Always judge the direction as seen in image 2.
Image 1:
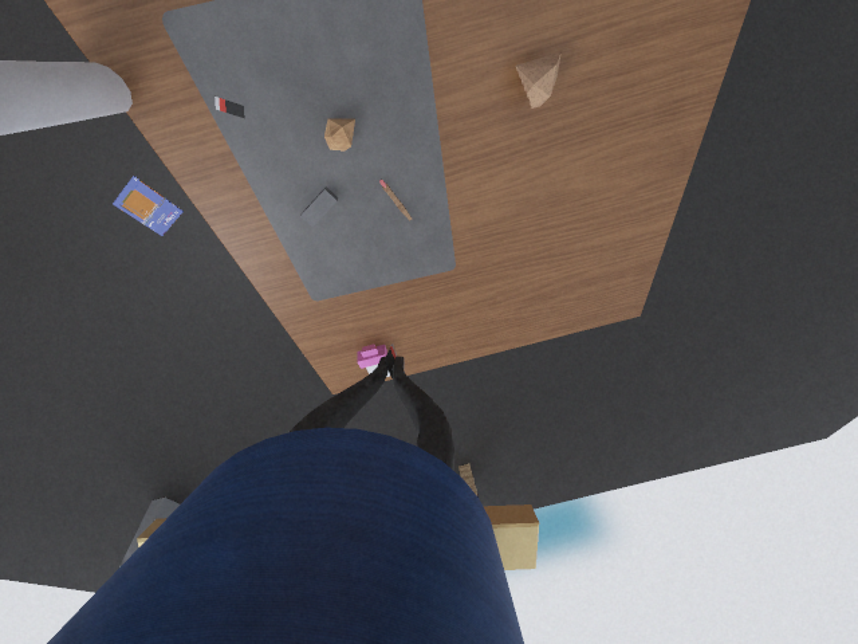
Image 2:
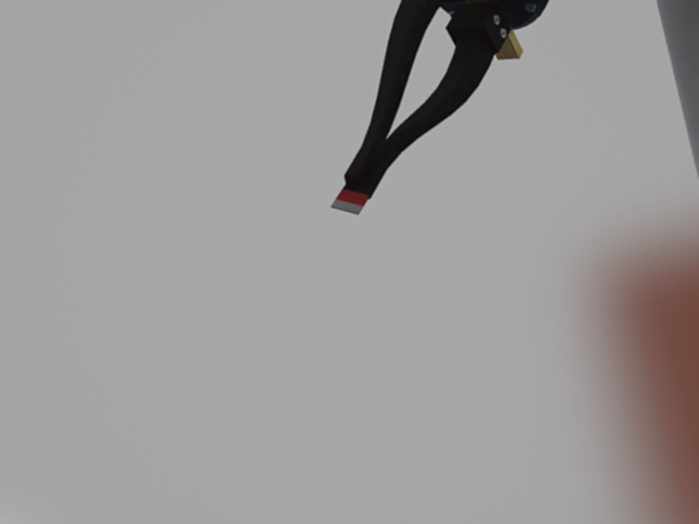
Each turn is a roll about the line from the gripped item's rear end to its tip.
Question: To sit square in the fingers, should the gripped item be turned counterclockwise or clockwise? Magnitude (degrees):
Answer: counterclockwise, 18 degrees
